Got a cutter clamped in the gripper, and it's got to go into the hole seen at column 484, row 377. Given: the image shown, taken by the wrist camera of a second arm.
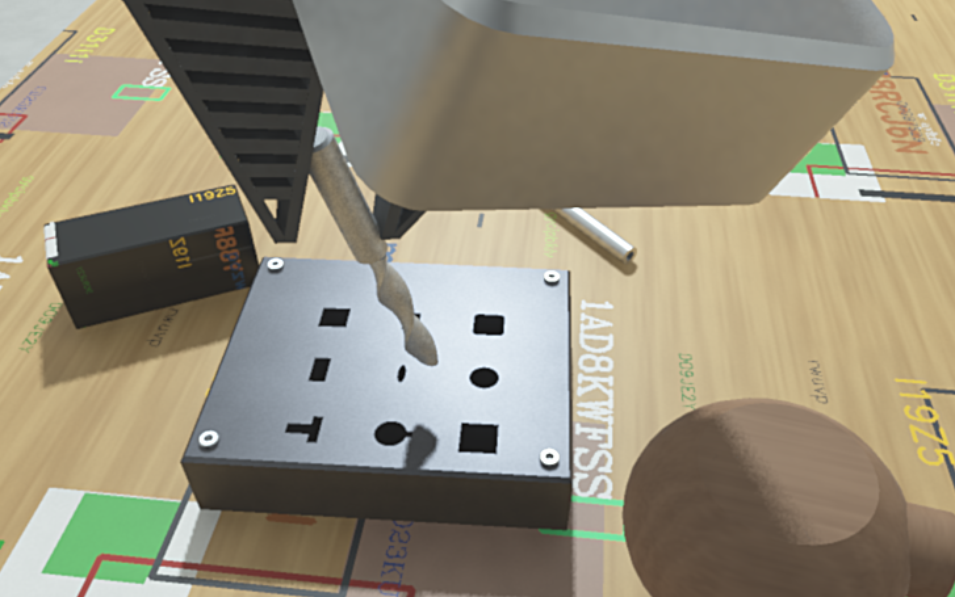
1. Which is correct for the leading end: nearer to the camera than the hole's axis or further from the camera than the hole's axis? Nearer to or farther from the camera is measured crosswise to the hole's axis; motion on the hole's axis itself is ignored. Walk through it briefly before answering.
Leading end at (426, 359), hole at (484, 377)
Gap along the axis ≈ 12.1 mm
Pushed straight in, it lands at (428, 394)
Its miss has a component of 15.0 px nearer to the camera
Scale that way ≈ 2.98 px/mm
Offset = 15.0 / 2.98 = 5.0 mm
Answer: Nearer
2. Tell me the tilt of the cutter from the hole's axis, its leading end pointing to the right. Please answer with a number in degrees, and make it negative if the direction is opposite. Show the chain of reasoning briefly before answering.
Leading end at (426, 359)
50 mm back along its center line: (345, 200)
If it were straight, that would be at (414, 173)
The difference has a component of 69.3 px to the left
At about 5.34 px/mm, that's 69.3 / 5.34 = 13.0 mm
Its rear end leans asin(13.0 / 50) = 15° that way, so its leading end points to the right
Answer: 15
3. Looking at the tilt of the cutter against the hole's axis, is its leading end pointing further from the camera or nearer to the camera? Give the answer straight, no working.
Further
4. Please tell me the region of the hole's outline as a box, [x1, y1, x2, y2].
[469, 366, 499, 388]
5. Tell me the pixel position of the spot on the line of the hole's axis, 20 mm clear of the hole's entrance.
(484, 318)
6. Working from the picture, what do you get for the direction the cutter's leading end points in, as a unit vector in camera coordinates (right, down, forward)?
[0.25, 0.59, 0.77]
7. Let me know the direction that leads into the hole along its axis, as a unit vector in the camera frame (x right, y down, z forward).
[-0.01, 0.70, 0.71]
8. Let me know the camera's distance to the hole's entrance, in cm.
20.6 cm
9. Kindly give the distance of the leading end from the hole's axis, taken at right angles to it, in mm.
14.5 mm
